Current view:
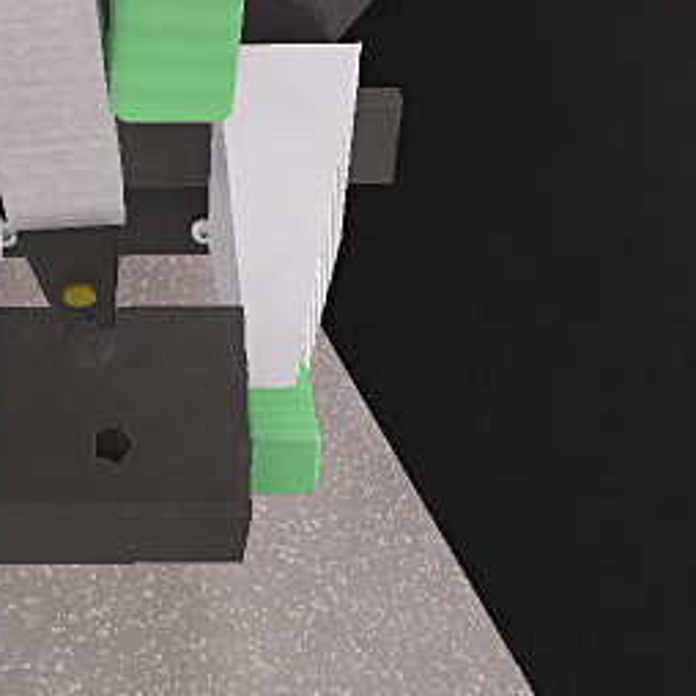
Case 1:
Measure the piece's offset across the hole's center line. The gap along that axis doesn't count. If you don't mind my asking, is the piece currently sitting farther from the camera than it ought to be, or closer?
closer
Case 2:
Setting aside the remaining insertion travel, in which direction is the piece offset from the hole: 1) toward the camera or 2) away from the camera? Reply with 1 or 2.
1
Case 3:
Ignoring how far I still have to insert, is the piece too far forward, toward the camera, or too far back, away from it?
It's too far forward.
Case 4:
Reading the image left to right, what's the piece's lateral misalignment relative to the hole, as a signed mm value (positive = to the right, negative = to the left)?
-1.4 mm
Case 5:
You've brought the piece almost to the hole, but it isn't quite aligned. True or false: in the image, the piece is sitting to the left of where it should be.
True
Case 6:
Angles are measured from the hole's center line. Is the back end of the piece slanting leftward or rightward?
It slants leftward.
